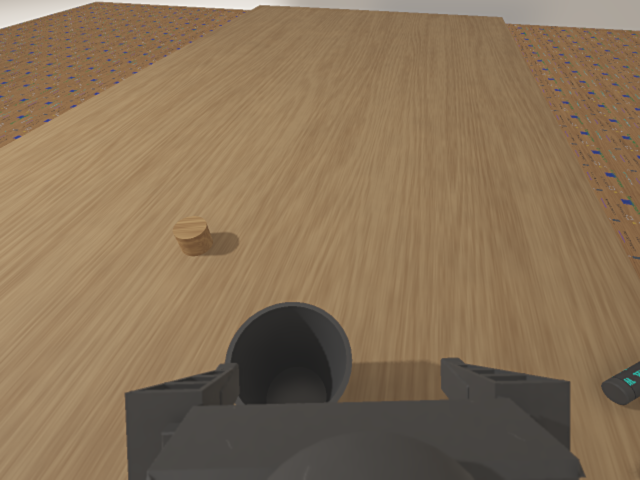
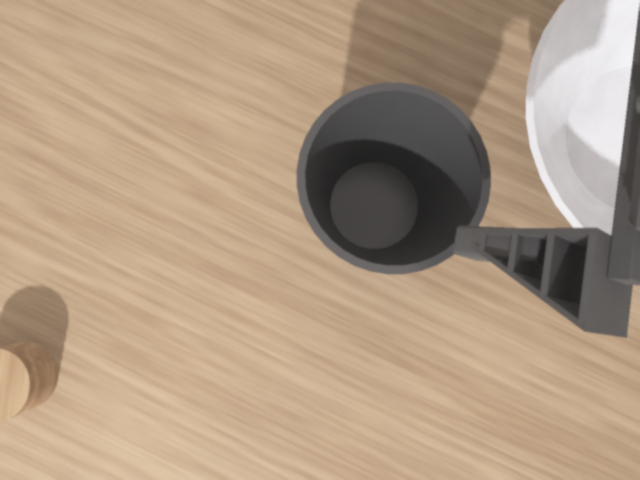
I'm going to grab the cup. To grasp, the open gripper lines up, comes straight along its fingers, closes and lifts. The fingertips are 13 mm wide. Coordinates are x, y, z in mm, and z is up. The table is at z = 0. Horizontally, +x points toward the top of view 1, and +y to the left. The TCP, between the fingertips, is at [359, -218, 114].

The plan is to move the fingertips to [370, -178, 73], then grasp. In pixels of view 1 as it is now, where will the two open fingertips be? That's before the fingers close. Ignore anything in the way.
[190, 384] and [353, 380]

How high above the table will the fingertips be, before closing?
73 mm

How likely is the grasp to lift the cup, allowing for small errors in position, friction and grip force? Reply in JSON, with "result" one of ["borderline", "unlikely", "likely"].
{"result": "likely"}

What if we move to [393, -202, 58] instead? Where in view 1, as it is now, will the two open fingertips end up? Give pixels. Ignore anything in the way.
[240, 356] and [382, 353]

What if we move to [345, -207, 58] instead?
[235, 437] and [402, 433]

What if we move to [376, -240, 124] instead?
[285, 335] and [480, 331]

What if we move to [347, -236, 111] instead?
[274, 405] and [483, 399]
